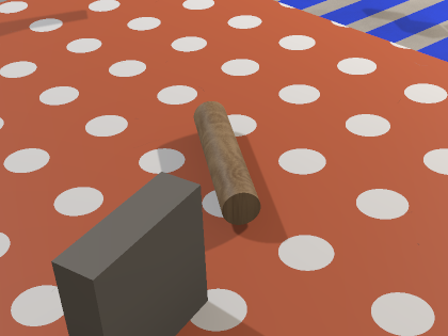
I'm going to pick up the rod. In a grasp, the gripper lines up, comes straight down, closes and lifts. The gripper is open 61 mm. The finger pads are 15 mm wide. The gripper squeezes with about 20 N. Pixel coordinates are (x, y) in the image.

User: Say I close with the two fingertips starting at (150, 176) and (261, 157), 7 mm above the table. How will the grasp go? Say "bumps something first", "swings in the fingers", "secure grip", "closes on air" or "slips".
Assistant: secure grip
